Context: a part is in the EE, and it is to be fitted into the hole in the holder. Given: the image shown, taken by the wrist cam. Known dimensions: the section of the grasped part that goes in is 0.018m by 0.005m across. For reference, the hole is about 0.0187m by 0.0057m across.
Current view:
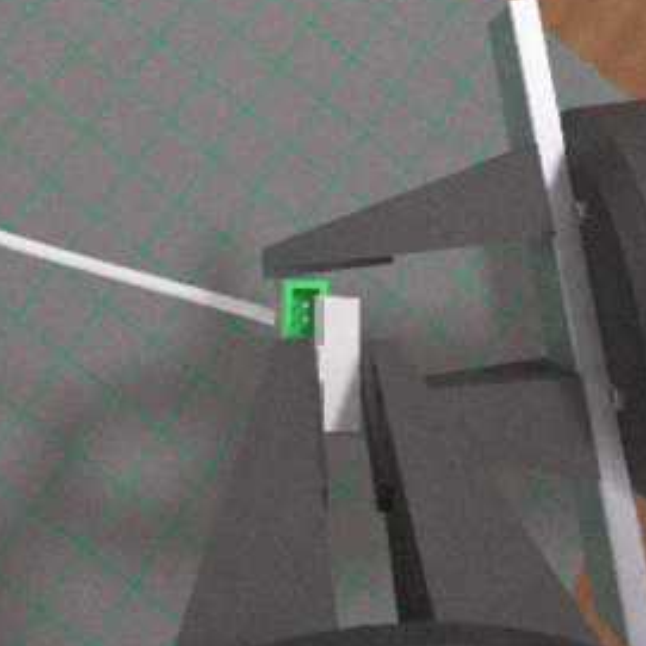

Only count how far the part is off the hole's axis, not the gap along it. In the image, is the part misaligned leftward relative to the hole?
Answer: No
